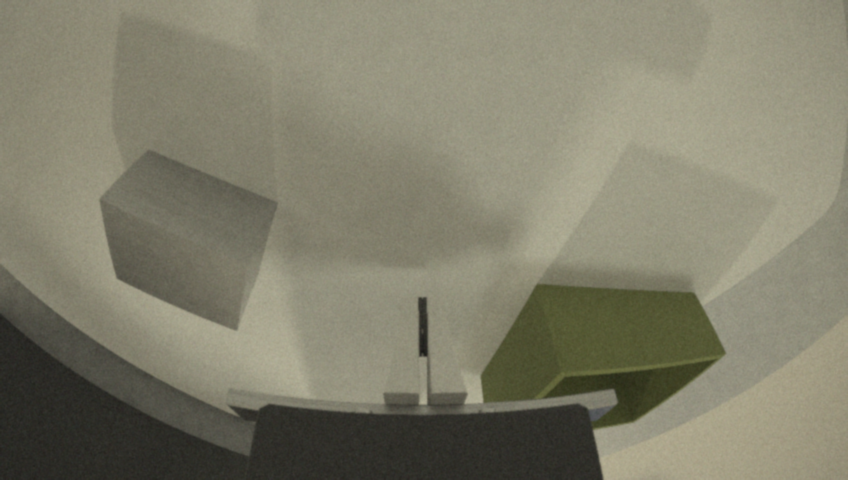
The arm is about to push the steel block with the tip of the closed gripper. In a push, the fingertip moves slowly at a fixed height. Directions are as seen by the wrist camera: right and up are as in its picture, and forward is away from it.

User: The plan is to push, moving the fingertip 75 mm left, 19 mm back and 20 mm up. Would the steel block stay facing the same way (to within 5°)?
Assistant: Yes.

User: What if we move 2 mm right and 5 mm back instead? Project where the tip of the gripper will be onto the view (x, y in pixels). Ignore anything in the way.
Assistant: [426, 302]
